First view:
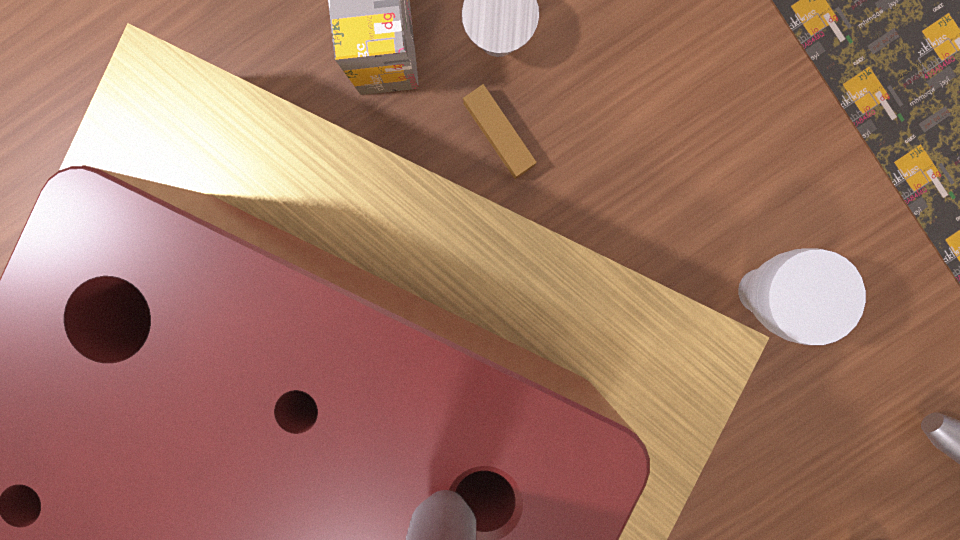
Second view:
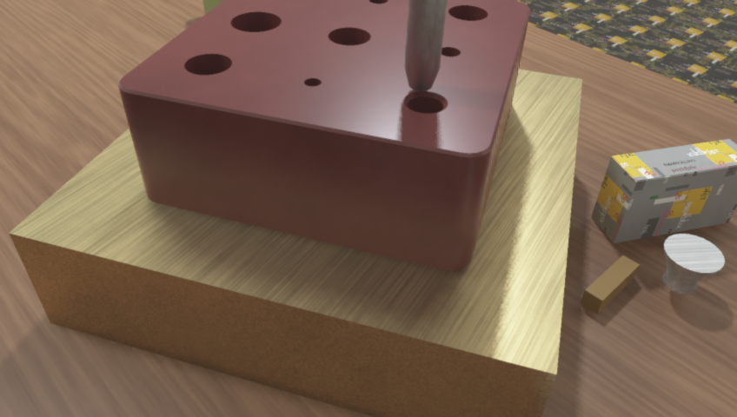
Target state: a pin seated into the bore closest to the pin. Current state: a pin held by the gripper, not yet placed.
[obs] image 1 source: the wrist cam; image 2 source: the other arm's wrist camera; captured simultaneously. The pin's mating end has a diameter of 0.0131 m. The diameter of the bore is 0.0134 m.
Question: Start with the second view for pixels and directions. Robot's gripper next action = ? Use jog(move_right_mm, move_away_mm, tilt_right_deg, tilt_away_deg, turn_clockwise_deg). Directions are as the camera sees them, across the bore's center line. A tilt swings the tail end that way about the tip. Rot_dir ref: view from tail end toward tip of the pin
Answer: jog(2.5, -7.7, 0, 0, 0)
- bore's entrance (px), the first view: [484, 504]
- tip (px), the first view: [445, 510]
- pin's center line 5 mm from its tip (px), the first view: [444, 521]
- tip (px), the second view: [420, 85]
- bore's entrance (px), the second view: [425, 102]
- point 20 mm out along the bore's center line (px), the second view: [430, 51]
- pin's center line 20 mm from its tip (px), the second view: [424, 34]
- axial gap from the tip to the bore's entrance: 3 mm
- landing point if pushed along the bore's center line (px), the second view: [419, 91]
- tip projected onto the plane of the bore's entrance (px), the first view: [446, 505]

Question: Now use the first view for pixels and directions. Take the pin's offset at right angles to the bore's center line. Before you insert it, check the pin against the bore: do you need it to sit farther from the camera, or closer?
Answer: Closer

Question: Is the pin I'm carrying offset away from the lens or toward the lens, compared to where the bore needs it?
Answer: It's offset away from the lens.

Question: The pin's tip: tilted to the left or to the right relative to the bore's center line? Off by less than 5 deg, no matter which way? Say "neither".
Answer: neither

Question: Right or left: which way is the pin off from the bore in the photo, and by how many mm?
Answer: Left, 8 mm

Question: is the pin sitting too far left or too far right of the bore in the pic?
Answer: too far left

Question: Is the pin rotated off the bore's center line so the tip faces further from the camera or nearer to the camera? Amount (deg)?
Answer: 0 deg
